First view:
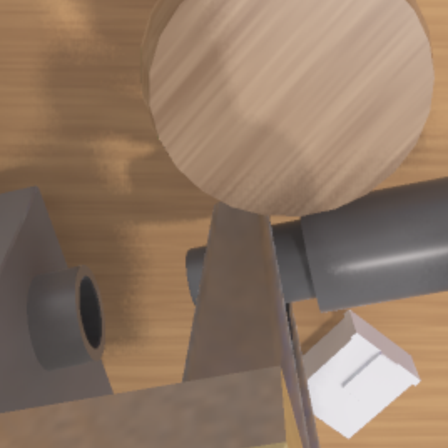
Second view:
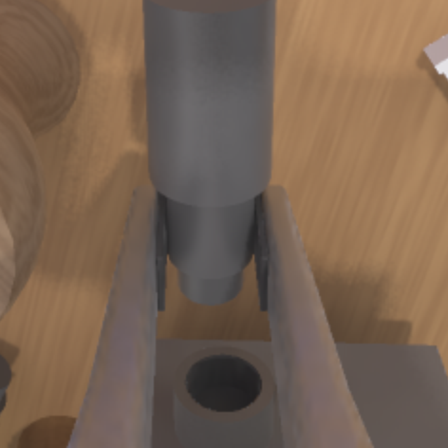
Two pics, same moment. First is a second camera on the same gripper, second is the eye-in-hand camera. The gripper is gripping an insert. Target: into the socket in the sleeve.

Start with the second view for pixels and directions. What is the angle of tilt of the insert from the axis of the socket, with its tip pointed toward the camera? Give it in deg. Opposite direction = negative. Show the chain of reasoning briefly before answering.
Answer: If it were straight, the insert would be seen about 53° from end-on
It's seen about 49° from end-on
Its rear end leans 53 - 49 = 4° toward the camera, so its tip points away from the camera
Answer: -4
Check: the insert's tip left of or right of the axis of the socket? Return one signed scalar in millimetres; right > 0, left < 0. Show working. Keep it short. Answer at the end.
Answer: Tip at (210, 282), socket at (223, 382)
Gap along the axis ≈ 21.2 mm
Pushed straight in, it lands at (210, 381)
Its miss has a component of 12.9 px left
Scale that way ≈ 5.54 px/mm
Offset = 12.9 / 5.54 = 2.3 mm
Answer: -2.3
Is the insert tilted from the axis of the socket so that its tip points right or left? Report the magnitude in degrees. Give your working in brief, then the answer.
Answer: Tip at (210, 282)
50 mm back along its center line: (209, 16)
If it were straight, that would be at (208, 9)
The difference has a component of 0.7 px right
At about 6.54 px/mm, that's 0.7 / 6.54 = 0.1 mm
Its rear end leans asin(0.1 / 50) = 0° that way
Answer: 0°
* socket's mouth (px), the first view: (90, 311)
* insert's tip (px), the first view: (193, 278)
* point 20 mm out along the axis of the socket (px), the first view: (190, 290)
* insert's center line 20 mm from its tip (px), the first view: (295, 260)
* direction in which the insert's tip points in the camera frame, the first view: [-0.97, 0.21, 0.12]
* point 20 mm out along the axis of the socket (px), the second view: (223, 288)
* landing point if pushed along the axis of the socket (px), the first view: (87, 302)
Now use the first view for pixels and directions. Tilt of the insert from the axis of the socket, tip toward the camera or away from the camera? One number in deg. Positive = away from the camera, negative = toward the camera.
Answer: 3
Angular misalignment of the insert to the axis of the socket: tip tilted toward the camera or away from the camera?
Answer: away
